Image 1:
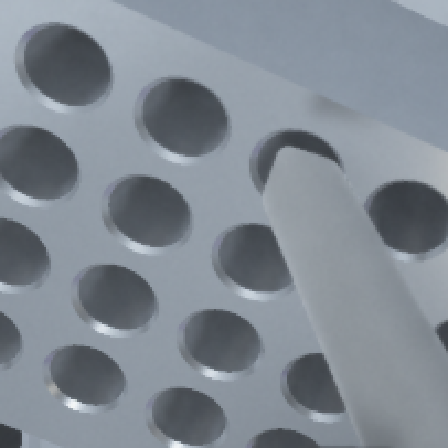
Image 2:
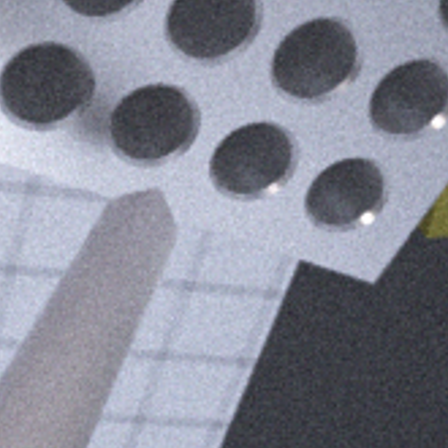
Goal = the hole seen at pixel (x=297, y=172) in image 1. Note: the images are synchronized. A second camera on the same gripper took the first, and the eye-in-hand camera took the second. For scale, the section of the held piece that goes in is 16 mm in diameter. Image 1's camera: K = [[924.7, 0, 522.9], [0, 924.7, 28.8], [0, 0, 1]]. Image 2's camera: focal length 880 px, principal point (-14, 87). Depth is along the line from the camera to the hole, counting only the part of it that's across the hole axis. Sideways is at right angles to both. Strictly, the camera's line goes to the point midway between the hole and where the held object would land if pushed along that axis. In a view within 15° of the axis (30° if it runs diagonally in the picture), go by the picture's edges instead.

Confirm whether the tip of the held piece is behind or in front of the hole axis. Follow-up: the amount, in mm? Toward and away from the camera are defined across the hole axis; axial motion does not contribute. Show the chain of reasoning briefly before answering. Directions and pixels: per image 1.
Image 1: tip at (286, 155), hole at (297, 172)
Image 2: tip at (156, 195), hole at (153, 126)
Let g be the gap along the axis, d the offset away from image 1's camera, and s the offset to the right in image 1
s ≈ -3.7 mm
In image 1 it looks -2.0 mm out along the axis: 0.57 g + 0.82 d + 0.01 s = -2.0
In image 2 it looks 13.0 mm out along the axis: 0.55 g - 0.42 d - 0.72 s = 13.0
Solving: g = 11.1 mm, d = -10.1 mm
Answer: In front, 10.1 mm
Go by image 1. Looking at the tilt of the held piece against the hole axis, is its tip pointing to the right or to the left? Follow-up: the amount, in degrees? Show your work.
Tip at (286, 155)
50 mm back along its center line: (362, 309)
If it were straight, that would be at (187, 316)
The difference has a component of 148.4 px to the right
At about 6.43 px/mm, that's 148.4 / 6.43 = 23.1 mm
Its rear end leans asin(23.1 / 50) = 28° that way, so its tip points to the left
Answer: Left, 28 degrees
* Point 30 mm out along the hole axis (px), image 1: (250, 253)
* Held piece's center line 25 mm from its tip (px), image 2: (123, 257)
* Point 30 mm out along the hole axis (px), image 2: (197, 203)
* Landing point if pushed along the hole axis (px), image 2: (142, 167)
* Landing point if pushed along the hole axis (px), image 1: (302, 129)
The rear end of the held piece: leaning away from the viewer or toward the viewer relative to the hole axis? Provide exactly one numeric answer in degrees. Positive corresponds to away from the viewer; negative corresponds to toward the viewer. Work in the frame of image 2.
-18
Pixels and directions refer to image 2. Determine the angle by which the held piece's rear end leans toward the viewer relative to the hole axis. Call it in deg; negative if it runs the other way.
18
